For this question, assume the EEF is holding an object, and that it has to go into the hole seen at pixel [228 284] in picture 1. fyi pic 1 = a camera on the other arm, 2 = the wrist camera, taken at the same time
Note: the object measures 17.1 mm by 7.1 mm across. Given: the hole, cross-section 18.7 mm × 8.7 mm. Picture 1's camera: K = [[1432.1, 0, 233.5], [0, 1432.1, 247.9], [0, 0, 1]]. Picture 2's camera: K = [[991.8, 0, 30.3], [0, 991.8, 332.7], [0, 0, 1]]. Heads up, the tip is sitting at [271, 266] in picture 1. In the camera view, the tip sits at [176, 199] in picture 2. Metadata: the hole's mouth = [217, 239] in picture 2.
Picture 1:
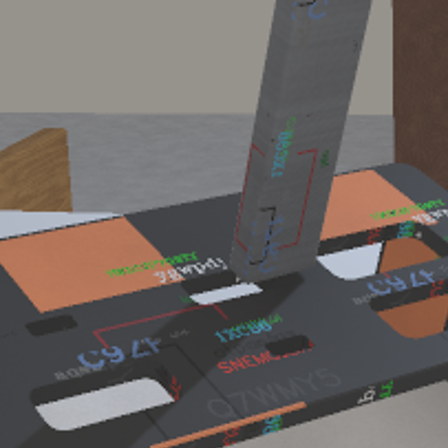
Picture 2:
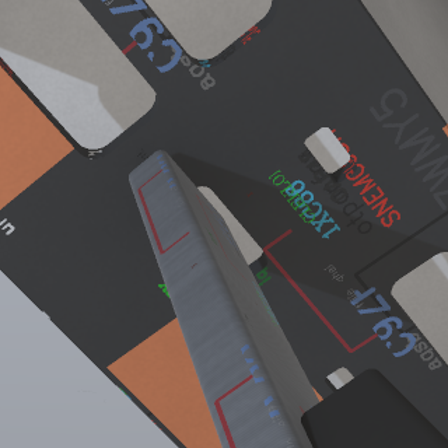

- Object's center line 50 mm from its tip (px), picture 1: [315, 44]
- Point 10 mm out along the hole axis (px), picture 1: [235, 241]
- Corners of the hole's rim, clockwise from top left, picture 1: [176, 281], [255, 264], [279, 286], [199, 305]
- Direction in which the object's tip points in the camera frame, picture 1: [-0.14, 0.80, 0.58]
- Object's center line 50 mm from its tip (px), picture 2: [252, 371]
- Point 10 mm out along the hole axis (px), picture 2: [226, 267]
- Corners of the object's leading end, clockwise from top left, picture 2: [124, 176], [161, 146], [227, 222], [191, 250]
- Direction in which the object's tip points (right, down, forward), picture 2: [-0.04, -0.50, 0.86]
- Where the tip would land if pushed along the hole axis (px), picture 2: [175, 195]
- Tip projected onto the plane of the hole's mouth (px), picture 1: [270, 273]

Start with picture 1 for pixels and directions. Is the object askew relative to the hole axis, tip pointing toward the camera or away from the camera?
Away

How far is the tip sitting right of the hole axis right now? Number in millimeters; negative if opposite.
8

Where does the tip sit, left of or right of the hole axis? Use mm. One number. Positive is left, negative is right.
-8

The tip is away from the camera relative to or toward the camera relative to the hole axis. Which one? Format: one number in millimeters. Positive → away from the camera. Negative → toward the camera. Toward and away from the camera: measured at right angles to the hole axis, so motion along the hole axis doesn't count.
7

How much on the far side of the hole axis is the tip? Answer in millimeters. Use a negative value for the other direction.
7
